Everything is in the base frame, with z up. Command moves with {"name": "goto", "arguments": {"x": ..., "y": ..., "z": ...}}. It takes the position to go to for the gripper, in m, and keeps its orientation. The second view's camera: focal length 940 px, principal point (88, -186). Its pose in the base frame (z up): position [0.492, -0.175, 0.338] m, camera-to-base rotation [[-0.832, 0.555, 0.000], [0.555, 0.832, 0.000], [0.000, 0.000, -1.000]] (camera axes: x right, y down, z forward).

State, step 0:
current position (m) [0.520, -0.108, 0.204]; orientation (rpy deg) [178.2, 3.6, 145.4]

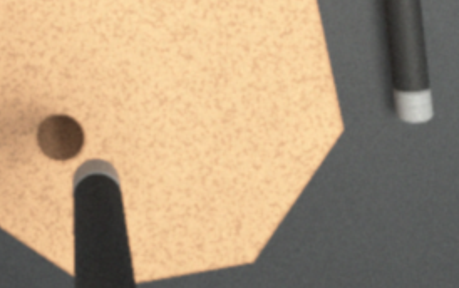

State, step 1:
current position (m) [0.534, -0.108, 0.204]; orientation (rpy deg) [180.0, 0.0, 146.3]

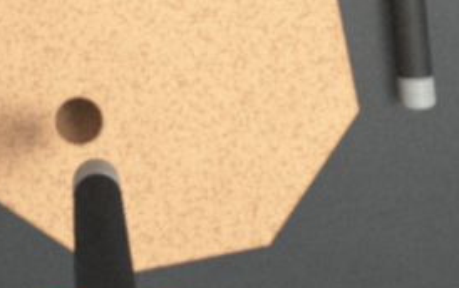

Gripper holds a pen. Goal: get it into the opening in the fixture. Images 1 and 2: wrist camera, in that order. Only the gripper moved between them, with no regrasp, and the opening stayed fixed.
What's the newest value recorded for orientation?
[180.0, 0.0, 146.3]
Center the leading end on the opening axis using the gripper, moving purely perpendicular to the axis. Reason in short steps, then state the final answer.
Now at [0.534, -0.108, 0.204]
Move by [0.004, -0.002, 0.000]
x: 0.534 + 0.004 = 0.538
y: -0.108 - 0.002 = -0.110
z: 0.204 + 0.000 = 0.204
Answer: {"name": "goto", "arguments": {"x": 0.538, "y": -0.110, "z": 0.204}}
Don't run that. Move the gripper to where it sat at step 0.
{"name": "goto", "arguments": {"x": 0.520, "y": -0.108, "z": 0.204}}
